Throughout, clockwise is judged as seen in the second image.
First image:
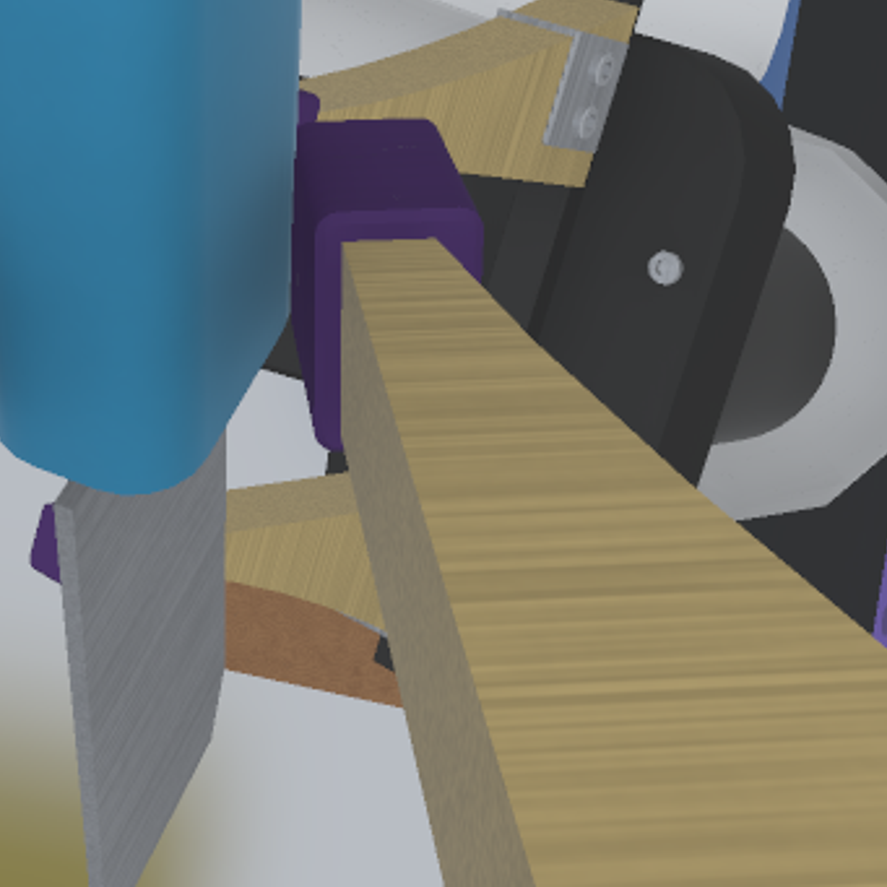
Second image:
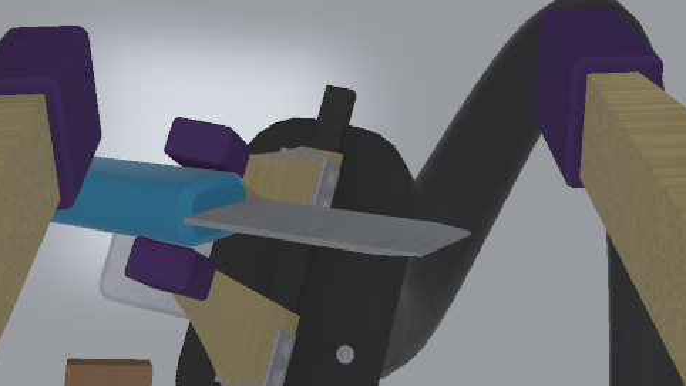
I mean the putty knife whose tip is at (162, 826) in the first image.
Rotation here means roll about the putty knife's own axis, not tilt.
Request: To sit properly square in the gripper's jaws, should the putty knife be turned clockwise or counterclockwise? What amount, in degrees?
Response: clockwise, 27.7°
